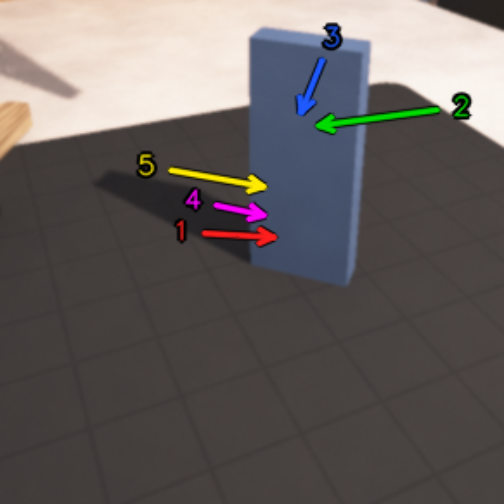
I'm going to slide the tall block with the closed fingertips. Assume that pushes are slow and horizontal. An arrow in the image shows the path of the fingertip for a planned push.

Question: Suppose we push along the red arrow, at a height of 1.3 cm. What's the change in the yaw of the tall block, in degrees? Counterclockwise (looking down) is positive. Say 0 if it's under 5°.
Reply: 0
